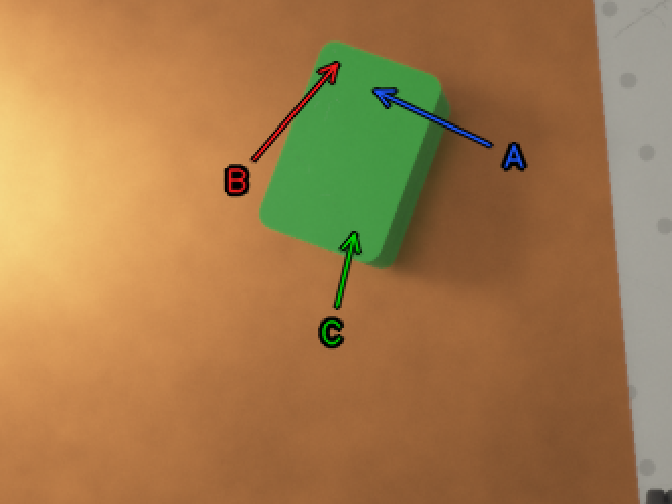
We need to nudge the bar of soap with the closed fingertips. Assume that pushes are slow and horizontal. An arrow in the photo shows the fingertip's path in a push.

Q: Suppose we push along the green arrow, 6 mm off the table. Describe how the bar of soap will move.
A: It slides along with almost no turn.
